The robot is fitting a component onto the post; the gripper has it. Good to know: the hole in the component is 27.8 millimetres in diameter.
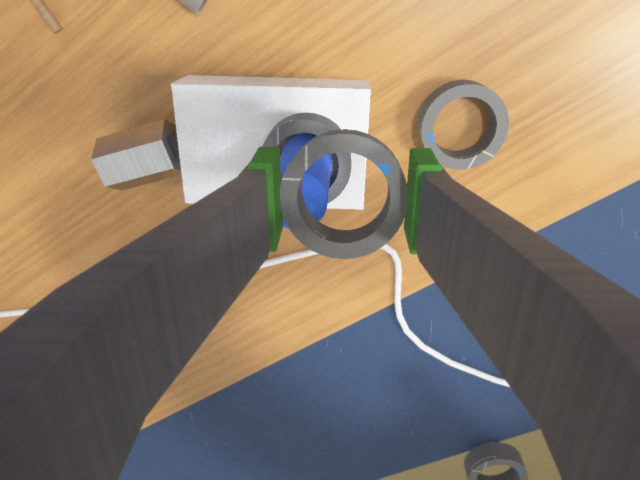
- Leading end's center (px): (344, 189)
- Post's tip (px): (295, 203)
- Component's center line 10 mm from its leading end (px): (343, 196)
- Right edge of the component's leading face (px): (403, 197)
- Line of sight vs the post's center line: 23.4 deg
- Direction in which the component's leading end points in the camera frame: [0.07, -0.31, 0.95]
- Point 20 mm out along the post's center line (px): (289, 229)
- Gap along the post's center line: 3 mm
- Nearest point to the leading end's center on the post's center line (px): (294, 207)
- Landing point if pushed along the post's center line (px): (344, 186)
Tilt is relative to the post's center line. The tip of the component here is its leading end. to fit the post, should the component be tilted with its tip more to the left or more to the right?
left
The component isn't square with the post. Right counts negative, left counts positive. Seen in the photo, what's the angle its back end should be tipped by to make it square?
-2.8°
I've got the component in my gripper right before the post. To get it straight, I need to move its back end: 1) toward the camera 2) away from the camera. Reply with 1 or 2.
2
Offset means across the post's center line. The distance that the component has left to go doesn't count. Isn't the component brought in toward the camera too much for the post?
Yes
